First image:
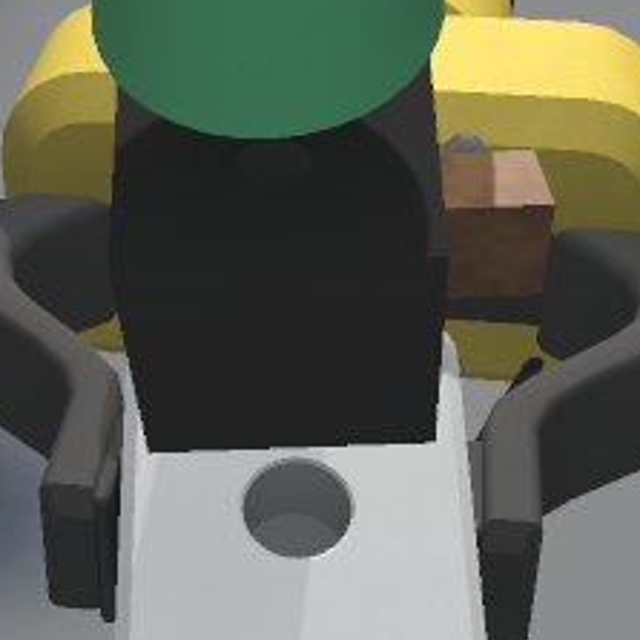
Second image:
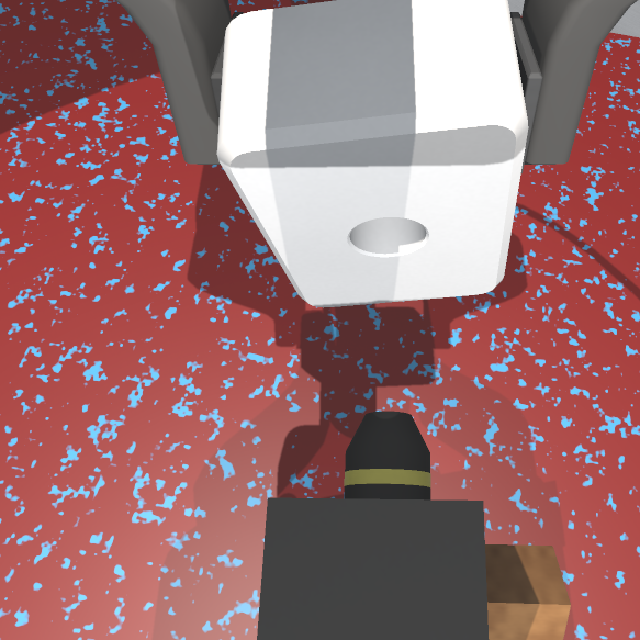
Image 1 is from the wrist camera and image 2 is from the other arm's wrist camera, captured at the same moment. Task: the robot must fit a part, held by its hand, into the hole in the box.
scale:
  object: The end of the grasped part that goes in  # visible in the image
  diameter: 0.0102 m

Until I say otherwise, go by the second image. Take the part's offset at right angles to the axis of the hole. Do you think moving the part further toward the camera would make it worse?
No
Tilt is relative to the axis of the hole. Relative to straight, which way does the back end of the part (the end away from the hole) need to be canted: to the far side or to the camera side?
Camera side
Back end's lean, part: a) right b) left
b
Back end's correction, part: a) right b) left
a
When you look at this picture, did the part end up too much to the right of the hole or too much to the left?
left
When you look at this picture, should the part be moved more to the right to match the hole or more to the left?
right
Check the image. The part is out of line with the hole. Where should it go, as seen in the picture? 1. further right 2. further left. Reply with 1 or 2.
1
